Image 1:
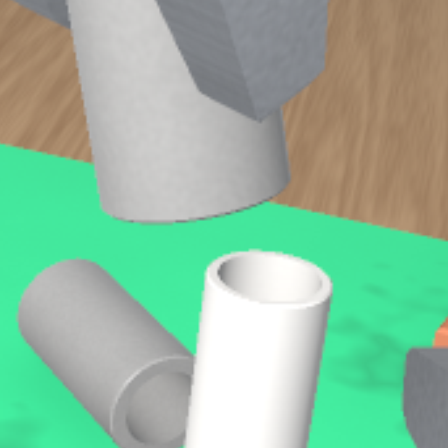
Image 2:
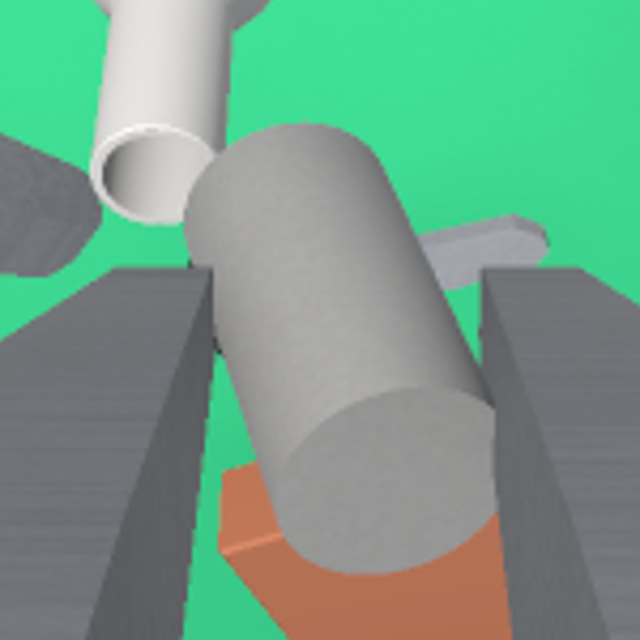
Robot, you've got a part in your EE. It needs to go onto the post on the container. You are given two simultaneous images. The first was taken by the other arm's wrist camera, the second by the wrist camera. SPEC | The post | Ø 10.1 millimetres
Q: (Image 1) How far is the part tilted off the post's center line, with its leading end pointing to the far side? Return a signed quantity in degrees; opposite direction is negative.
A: -6
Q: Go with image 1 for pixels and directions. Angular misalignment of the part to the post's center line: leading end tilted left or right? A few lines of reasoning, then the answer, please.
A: Leading end at (195, 193)
10 mm back along its center line: (178, 77)
If it were straight, that would be at (208, 80)
The difference has a component of 31.3 px left
At about 12.43 px/mm, that's 31.3 / 12.43 = 2.5 mm
Its back end leans asin(2.5 / 10) = 14° that way, so its leading end points right
=> right
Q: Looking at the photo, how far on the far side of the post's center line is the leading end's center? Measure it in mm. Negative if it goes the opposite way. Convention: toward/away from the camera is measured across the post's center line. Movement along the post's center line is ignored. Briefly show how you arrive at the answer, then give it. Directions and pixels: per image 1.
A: Image 1: leading end at (195, 193), post at (269, 277)
Image 2: leading end at (286, 209), post at (156, 177)
Let g be the gap along the axis, d the offset away from image 1's camera, and s the offset to the right in image 1
s ≈ -6.8 mm
In image 1 it looks 6.1 mm out along the axis: 0.9 g + 0.44 d + 0.01 s = 6.1
In image 2 it looks 9.8 mm across the axis (right is positive): 0.8 d - 0.6 s = 9.8
Solving: g = 3.4 mm, d = 7.2 mm
=> +7.2
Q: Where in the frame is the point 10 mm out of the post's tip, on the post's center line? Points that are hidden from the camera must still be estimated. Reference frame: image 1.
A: (286, 162)
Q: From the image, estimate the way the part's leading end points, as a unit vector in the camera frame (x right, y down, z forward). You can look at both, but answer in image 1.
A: [0.19, 0.93, 0.32]
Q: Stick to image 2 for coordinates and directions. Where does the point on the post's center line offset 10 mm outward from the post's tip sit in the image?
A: (147, 269)
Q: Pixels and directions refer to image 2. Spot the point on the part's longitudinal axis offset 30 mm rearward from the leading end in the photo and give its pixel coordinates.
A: (395, 480)
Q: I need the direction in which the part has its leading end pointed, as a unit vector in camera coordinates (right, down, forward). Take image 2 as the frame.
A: [-0.25, -0.57, 0.78]
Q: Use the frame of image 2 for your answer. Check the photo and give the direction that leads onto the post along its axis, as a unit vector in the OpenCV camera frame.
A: [0.00, -0.67, 0.74]
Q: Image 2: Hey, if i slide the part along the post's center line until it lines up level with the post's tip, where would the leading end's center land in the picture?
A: (287, 179)
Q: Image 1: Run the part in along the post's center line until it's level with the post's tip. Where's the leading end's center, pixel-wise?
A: (191, 230)
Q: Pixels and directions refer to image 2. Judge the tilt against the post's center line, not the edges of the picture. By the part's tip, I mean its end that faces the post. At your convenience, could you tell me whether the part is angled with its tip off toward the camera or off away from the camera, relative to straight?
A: Away
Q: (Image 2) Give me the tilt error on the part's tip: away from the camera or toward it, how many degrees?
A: Away from the camera, 8°
